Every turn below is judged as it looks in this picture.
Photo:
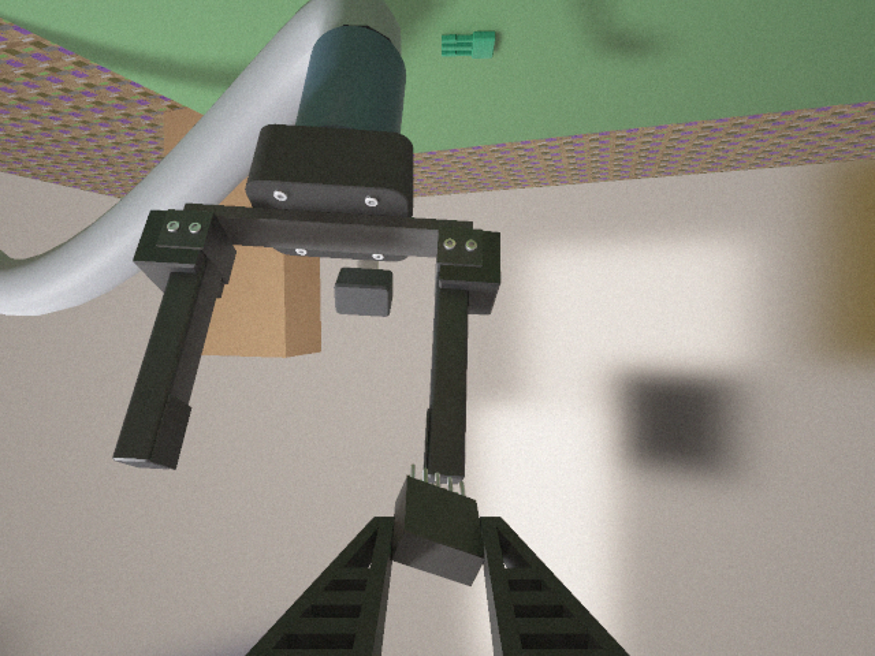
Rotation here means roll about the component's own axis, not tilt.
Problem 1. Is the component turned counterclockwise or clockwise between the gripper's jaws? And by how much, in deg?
Clockwise, 23°

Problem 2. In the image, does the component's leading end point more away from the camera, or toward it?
Away
